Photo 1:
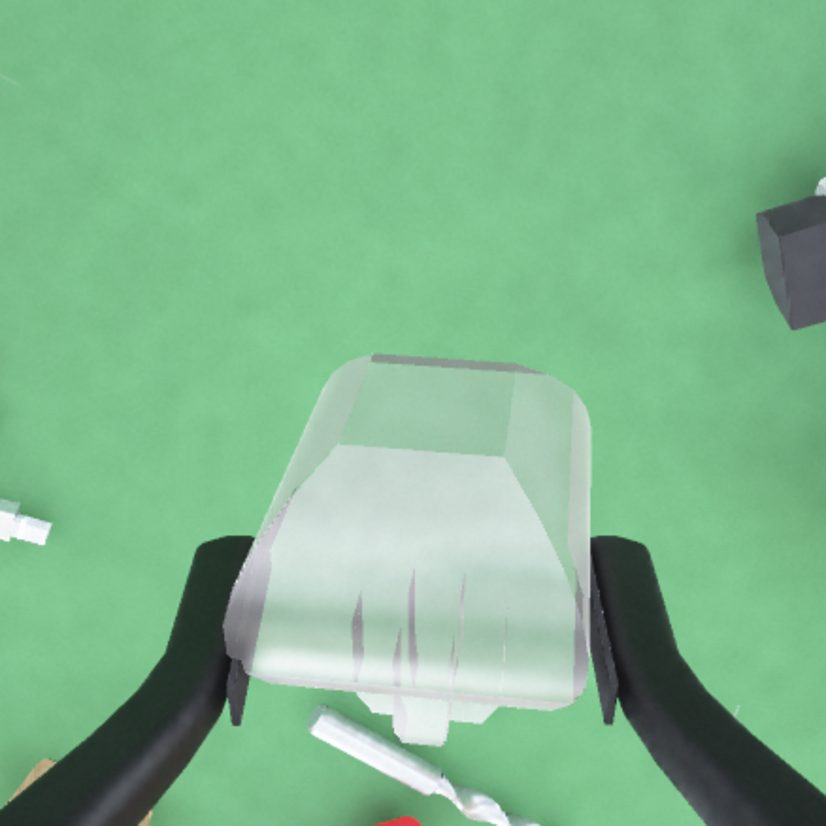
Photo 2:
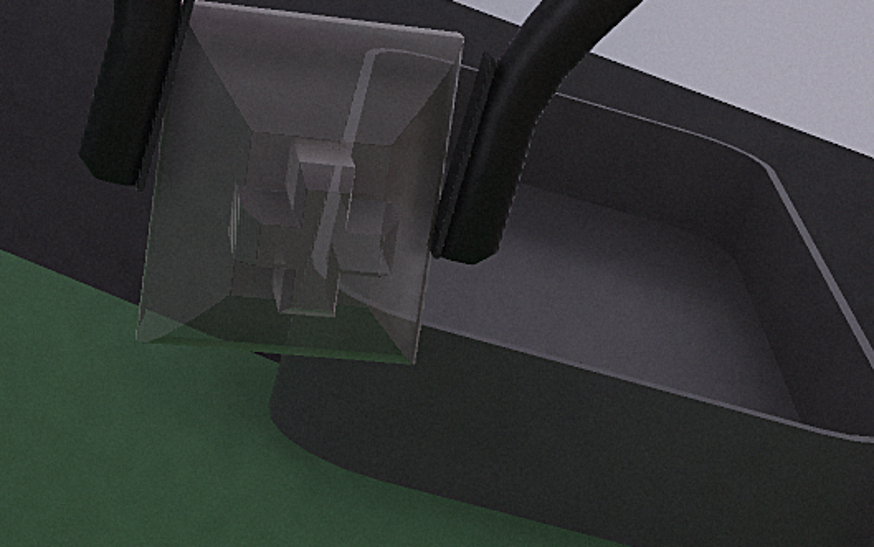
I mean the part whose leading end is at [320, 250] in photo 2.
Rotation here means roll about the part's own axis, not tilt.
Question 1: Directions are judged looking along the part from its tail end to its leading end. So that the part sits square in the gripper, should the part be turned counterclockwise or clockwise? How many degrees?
Counterclockwise, 8 degrees
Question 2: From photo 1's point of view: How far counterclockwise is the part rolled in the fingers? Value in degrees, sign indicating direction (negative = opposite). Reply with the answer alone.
-8
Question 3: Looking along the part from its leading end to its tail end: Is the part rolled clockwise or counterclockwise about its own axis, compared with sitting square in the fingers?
Counterclockwise
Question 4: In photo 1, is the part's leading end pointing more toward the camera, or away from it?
Away
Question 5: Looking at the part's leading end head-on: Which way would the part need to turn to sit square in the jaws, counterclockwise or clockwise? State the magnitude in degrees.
Clockwise, 8 degrees
